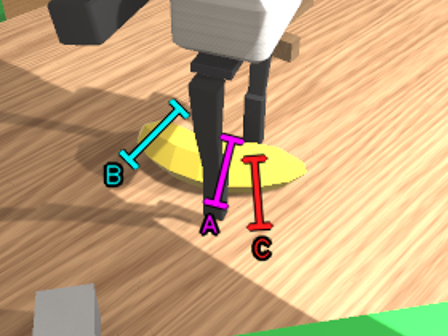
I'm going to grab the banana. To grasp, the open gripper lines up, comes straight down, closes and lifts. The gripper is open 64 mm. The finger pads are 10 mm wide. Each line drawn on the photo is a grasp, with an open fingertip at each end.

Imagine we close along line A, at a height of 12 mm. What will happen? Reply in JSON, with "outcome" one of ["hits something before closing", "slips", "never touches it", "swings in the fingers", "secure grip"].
{"outcome": "secure grip"}
